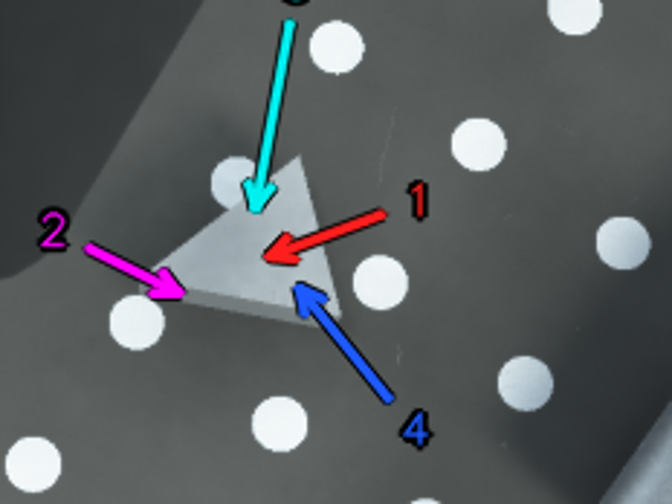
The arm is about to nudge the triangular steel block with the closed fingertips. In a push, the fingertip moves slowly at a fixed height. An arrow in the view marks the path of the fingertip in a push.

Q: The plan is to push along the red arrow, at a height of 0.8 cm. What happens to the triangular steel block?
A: It slides along with almost no turn.
